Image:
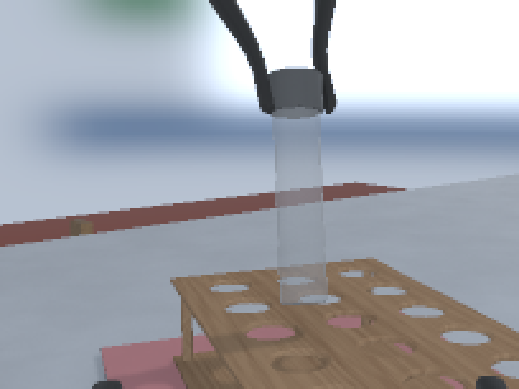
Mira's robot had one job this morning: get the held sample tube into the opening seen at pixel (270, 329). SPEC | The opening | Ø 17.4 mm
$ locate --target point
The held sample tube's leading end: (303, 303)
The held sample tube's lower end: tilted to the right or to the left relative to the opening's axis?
right
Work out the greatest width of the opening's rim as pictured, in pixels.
50 px
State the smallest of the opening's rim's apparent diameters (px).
17 px
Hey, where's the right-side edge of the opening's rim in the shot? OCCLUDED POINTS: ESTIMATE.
(295, 328)
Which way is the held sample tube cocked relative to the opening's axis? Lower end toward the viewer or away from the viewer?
toward
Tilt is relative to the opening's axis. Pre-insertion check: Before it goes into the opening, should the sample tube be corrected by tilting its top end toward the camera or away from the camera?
Its top end should be tilted 15° toward the camera.
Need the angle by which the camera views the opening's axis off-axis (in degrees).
71 deg
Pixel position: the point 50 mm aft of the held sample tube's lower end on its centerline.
(298, 162)
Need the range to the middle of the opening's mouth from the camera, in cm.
24.6 cm
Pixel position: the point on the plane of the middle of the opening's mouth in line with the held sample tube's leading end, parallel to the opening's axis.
(304, 328)
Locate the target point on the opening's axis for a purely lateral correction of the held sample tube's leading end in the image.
(270, 304)
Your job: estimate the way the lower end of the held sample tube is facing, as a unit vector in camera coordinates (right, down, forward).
[0.05, 0.99, -0.12]
